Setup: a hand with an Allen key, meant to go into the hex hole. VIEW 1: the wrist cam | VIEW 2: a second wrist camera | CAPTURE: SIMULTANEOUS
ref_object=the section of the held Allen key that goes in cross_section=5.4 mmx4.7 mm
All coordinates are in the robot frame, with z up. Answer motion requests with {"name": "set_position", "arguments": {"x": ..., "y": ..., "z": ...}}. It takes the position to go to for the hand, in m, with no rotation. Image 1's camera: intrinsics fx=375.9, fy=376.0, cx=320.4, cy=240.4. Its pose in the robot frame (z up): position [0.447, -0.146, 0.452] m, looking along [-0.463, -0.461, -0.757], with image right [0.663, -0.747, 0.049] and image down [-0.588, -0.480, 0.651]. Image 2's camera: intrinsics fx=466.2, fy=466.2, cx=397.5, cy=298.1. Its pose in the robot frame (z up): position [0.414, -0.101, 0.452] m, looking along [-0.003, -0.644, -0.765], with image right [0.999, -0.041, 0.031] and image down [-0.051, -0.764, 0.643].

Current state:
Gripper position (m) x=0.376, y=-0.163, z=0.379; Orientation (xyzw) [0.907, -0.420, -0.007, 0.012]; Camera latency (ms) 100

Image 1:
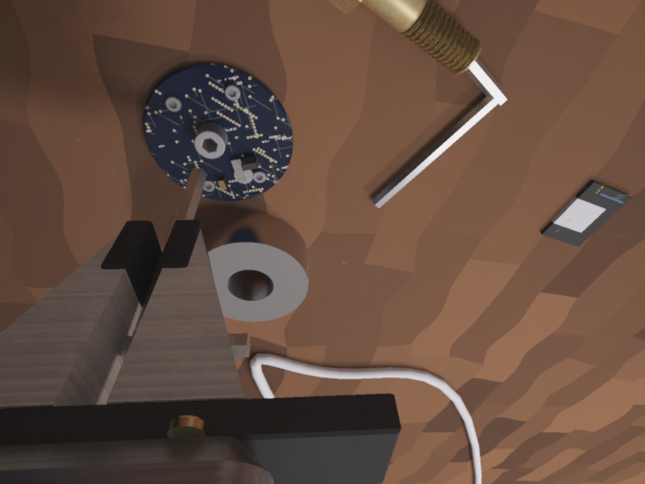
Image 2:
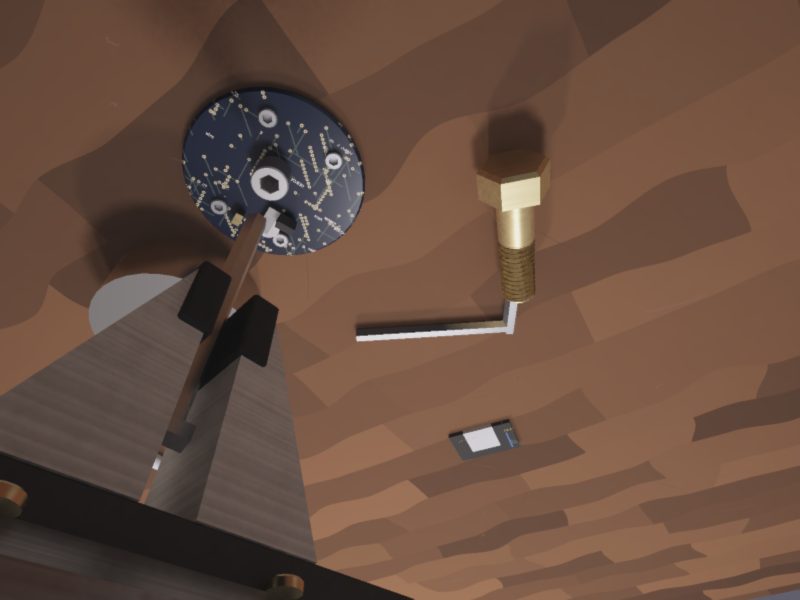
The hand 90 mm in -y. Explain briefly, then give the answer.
Now at x=0.376, y=-0.163, z=0.379
Move by x=0.000, y=-0.090, z=0.000
x: 0.376 + 0.000 = 0.376
y: -0.163 - 0.090 = -0.253
z: 0.379 + 0.000 = 0.379
So: {"name": "set_position", "arguments": {"x": 0.376, "y": -0.253, "z": 0.379}}
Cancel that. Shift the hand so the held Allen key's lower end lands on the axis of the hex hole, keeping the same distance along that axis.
{"name": "set_position", "arguments": {"x": 0.375, "y": -0.163, "z": 0.379}}
